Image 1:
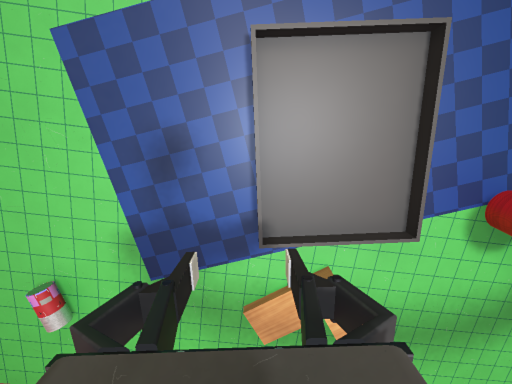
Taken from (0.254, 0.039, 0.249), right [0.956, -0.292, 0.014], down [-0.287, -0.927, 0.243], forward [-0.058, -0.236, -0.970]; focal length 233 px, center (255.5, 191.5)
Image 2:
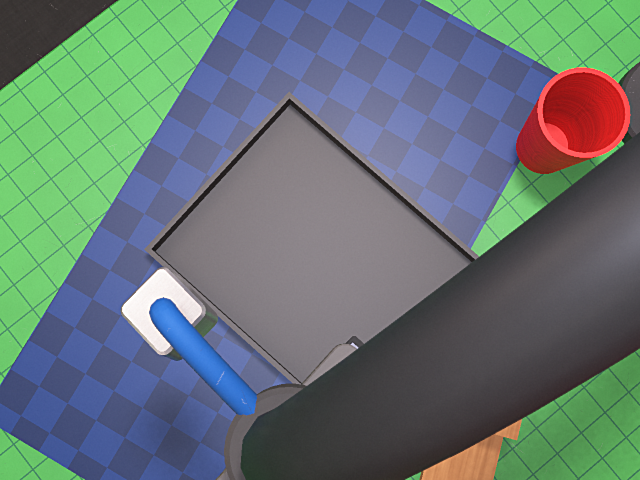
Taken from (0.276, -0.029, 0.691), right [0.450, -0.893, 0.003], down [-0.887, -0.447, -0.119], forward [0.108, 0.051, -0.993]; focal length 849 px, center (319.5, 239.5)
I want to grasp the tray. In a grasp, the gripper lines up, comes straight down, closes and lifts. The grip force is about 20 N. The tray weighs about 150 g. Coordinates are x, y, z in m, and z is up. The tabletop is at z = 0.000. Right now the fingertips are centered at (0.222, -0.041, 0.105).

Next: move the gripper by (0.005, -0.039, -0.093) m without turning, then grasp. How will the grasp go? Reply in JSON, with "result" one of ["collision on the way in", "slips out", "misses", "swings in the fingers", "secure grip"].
{"result": "collision on the way in"}
